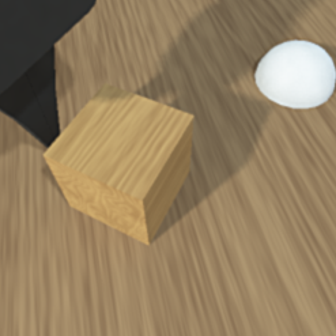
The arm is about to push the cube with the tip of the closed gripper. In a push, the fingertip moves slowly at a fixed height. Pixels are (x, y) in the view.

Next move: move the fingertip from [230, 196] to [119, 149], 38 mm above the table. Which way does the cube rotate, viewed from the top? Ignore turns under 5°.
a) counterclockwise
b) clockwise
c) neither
c
